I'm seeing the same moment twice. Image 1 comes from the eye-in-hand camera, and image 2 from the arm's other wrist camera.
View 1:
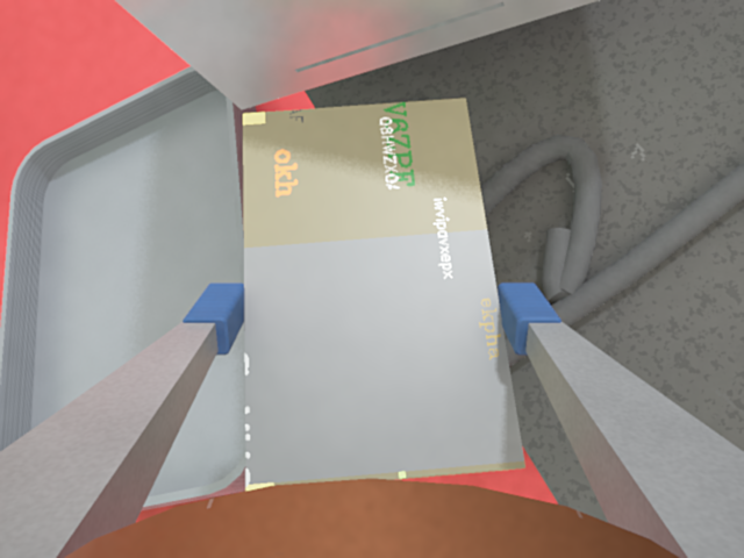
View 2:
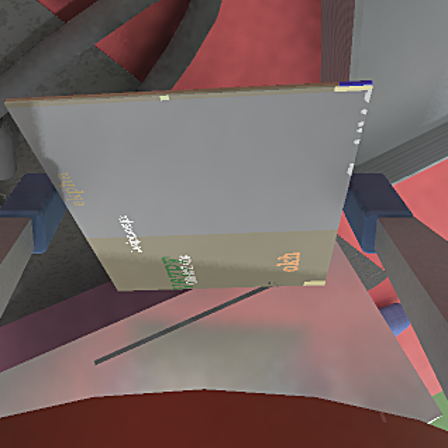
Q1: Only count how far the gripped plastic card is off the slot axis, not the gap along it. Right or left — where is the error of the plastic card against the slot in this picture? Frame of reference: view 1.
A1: Left
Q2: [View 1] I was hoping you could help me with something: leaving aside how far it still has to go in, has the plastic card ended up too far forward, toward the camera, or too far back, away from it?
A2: back
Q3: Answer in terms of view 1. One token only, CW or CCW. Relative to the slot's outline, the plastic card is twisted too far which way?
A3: CW
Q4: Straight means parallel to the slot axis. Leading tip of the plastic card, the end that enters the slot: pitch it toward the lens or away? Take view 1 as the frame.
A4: Toward the lens
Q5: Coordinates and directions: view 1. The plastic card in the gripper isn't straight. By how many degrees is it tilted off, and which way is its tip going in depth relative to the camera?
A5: 2°, tip away from the camera
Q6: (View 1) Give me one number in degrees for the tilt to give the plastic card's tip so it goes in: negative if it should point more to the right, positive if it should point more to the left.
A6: -4°
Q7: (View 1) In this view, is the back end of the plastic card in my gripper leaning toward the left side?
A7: No
